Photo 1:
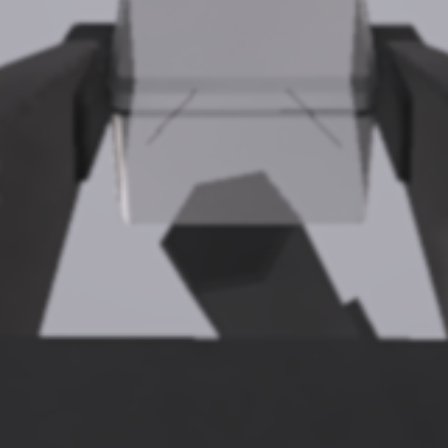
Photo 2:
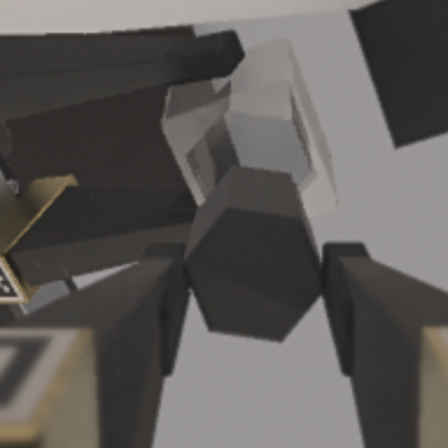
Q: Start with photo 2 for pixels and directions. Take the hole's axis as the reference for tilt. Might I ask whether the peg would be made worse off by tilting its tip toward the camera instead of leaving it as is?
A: No
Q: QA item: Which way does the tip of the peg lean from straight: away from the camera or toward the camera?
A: The tip leans 19.7° away from the camera.
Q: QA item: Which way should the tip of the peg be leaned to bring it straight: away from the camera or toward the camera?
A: The tip should be leaned 19.7° toward the camera.
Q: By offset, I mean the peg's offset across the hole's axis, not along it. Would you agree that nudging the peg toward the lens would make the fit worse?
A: No
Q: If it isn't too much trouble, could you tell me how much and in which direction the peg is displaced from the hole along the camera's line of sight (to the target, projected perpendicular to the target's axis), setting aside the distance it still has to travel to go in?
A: 3 mm away from the camera
